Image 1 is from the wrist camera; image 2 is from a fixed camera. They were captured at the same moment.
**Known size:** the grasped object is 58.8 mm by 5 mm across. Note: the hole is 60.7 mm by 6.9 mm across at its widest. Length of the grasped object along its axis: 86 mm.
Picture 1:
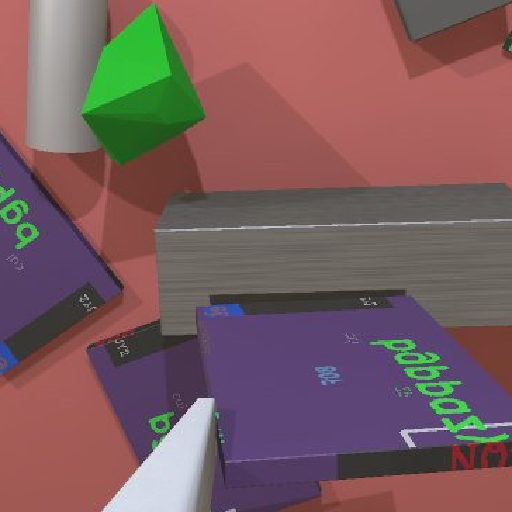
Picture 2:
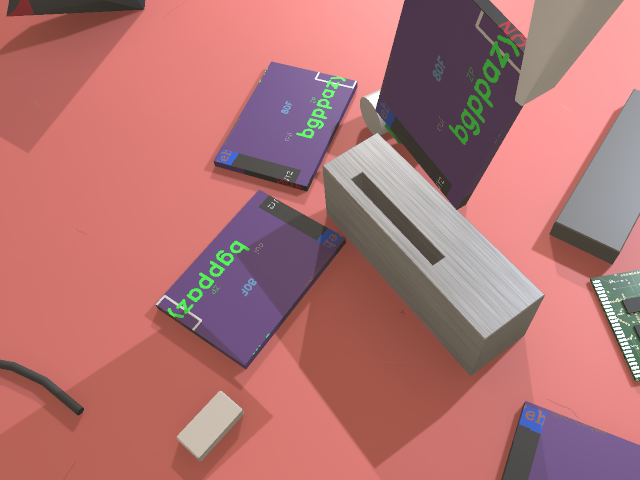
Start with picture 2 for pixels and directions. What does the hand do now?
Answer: Swing the grasped object's back end 9° to the left and 4° away from the viewer, pivoting on its leading end. Turn it 2° anticlockwise, as seen from its back end. Shift the grasped object 8 mm to the left and 9 mm toward the viewer. Then slide it straight in.
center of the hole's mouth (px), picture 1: (307, 303)
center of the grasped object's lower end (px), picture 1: (304, 309)
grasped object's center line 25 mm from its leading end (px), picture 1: (323, 341)
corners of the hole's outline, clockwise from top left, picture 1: (209, 295), (405, 289), (405, 310), (210, 316)
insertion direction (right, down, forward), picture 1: [0.01, -0.24, 0.97]
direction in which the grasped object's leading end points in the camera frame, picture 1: [-0.15, -0.16, 0.98]
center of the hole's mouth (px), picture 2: (395, 216)
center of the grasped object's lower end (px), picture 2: (418, 156)
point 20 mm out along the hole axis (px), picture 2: (397, 191)
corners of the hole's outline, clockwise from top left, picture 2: (351, 179), (362, 172), (444, 256), (432, 265)
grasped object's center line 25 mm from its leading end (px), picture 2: (433, 120)
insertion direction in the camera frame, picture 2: [0.06, 0.53, 0.85]
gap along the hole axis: 34 mm
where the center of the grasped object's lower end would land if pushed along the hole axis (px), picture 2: (414, 201)
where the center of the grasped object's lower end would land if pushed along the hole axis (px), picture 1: (302, 266)
